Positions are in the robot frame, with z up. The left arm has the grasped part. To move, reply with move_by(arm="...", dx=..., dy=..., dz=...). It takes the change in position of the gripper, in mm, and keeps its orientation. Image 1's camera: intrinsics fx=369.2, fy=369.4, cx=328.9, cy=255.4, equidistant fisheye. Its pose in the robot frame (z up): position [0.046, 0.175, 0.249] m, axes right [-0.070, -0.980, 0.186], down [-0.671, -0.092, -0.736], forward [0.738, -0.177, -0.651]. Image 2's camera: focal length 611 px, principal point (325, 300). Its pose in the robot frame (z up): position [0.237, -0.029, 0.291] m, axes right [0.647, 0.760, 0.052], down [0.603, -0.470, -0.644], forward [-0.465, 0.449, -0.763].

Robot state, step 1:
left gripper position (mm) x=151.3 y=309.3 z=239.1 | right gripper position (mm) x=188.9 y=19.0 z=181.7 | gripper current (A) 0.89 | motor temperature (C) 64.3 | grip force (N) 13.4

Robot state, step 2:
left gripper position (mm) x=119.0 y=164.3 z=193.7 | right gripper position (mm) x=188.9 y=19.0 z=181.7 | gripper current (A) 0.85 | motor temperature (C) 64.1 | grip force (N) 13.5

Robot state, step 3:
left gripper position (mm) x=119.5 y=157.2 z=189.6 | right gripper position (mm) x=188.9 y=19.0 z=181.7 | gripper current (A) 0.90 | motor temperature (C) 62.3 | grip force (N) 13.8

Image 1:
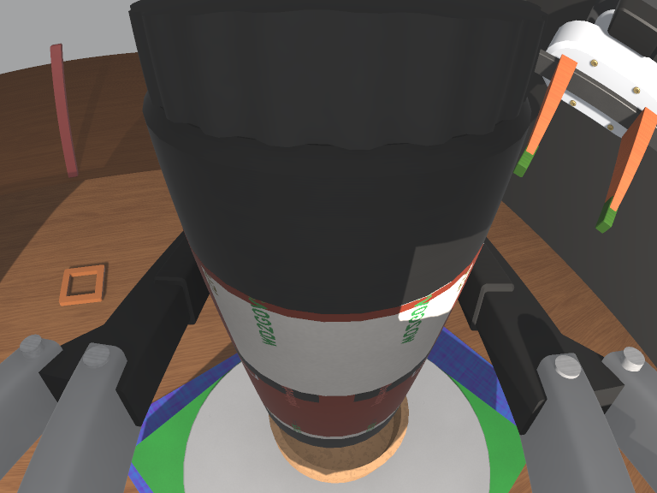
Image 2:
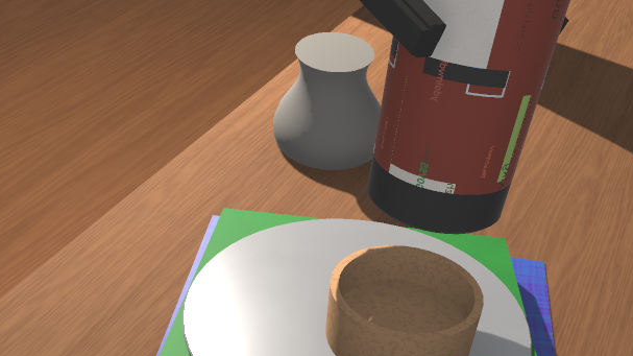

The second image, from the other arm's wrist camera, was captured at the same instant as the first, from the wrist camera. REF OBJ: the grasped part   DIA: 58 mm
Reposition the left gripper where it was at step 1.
move_by(arm="left", dx=31.8, dy=152.1, dz=49.5)
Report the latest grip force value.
13.8 N
